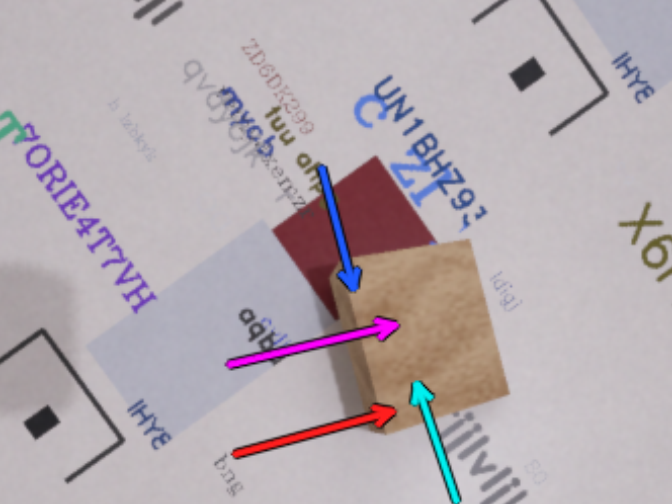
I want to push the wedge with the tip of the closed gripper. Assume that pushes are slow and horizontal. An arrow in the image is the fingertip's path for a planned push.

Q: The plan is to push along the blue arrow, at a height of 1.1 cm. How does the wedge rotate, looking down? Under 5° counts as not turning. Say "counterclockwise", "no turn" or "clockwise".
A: counterclockwise
